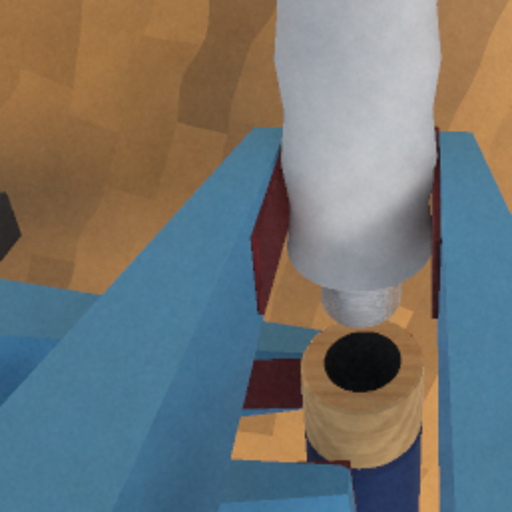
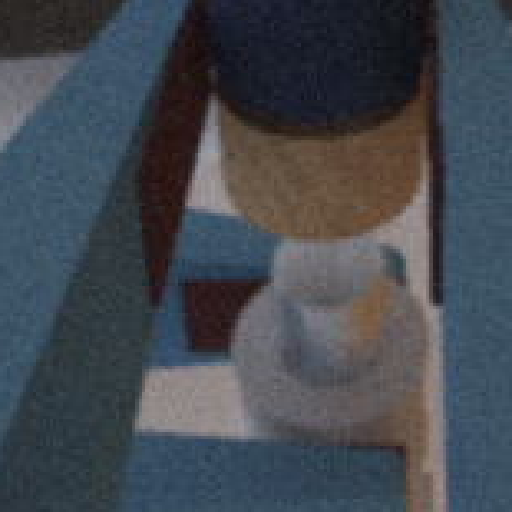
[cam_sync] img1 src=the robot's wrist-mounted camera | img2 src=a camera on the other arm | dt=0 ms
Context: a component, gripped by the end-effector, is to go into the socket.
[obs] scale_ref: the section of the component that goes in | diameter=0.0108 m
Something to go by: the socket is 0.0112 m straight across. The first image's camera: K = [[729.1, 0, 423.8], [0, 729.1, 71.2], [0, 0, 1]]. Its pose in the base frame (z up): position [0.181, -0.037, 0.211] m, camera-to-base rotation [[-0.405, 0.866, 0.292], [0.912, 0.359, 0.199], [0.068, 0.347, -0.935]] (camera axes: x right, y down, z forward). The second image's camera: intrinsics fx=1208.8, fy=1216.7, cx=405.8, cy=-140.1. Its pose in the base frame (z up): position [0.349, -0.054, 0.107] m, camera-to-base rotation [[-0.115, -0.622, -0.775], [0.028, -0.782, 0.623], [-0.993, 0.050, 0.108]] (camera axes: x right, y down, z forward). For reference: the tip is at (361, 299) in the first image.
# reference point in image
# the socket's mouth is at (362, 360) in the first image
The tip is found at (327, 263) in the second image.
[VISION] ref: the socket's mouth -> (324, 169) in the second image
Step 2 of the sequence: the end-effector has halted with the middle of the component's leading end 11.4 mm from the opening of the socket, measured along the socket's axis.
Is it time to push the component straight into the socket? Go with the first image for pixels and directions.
Yes. It's lined up and straight, so slide it straight in.
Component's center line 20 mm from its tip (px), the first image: (360, 177)
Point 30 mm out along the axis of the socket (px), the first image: (359, 187)
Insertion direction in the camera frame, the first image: [-0.02, 0.90, 0.43]
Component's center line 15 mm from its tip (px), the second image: (332, 373)
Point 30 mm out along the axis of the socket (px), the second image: (333, 398)
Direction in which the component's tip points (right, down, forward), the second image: [0.00, -0.88, -0.48]
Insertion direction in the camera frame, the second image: [0.00, -0.88, -0.48]
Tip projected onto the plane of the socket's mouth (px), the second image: (323, 169)
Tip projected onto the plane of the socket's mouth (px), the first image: (362, 360)

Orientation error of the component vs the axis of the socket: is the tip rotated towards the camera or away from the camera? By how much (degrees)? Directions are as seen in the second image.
0°

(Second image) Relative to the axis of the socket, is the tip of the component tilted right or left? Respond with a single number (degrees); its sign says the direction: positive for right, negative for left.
0
